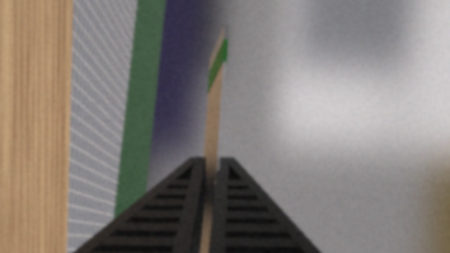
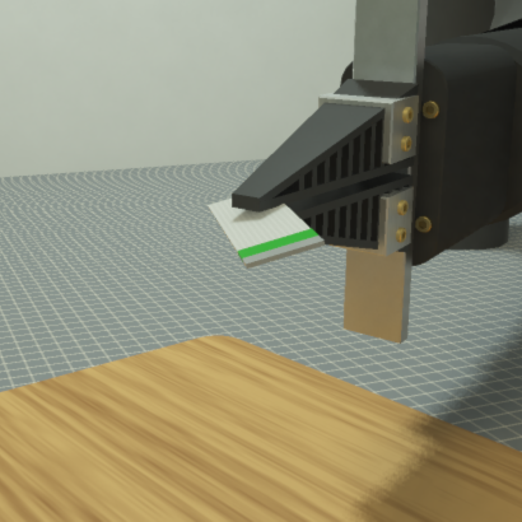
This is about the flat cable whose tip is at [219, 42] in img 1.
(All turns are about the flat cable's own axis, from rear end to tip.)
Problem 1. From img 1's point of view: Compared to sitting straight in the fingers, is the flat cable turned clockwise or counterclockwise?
clockwise

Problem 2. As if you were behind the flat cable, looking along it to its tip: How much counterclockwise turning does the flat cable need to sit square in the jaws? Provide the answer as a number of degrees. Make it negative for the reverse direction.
14.5
